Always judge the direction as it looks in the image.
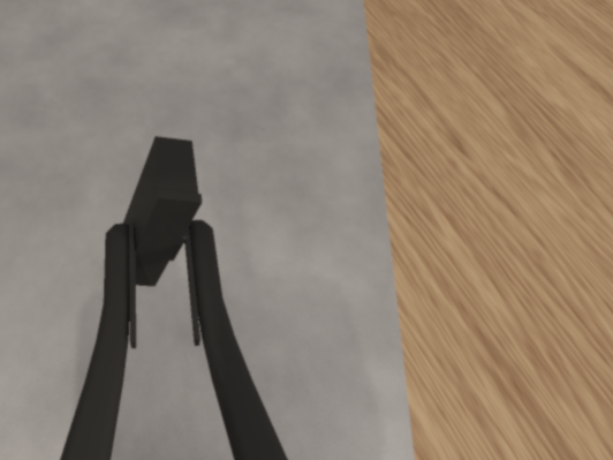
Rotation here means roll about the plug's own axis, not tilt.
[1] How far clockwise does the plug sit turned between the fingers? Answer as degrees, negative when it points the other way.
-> 15

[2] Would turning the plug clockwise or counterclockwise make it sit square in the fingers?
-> counterclockwise
